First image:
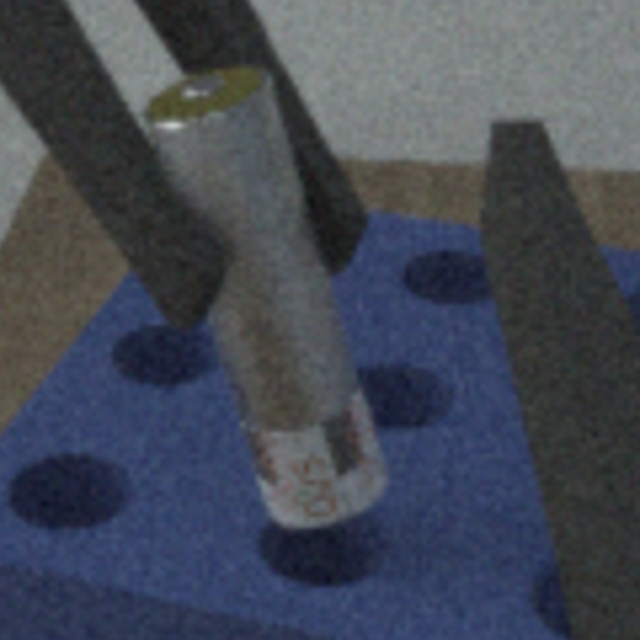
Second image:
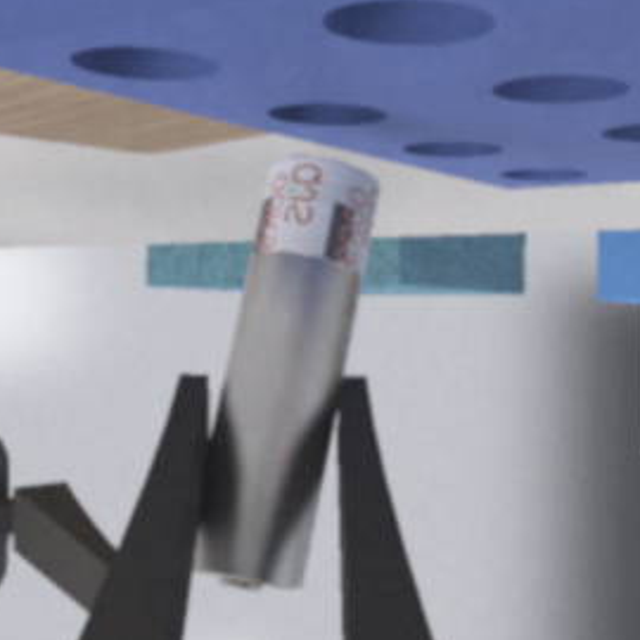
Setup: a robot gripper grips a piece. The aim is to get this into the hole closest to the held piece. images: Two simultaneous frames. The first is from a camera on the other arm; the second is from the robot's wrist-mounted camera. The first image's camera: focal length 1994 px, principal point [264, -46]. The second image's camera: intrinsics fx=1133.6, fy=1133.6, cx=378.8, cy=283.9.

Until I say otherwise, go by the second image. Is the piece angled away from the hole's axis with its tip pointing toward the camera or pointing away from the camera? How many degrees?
12° away
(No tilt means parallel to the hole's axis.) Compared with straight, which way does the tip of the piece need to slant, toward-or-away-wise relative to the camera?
Toward the camera
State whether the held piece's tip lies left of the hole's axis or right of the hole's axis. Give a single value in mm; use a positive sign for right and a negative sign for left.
0.0
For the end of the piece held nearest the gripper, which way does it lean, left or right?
left
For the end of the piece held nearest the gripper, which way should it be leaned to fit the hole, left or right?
right
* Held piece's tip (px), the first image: [327, 491]
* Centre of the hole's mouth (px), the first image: [323, 543]
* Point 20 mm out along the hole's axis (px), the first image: [324, 430]
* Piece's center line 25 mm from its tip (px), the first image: [282, 344]
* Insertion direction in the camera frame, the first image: [0.00, 0.93, 0.36]
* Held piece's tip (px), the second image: [326, 176]
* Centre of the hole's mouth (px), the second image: [327, 115]
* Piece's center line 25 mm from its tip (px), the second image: [295, 322]
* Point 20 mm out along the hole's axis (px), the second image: [325, 237]
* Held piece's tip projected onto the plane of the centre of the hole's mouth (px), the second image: [327, 116]
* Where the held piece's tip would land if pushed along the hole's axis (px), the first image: [327, 547]
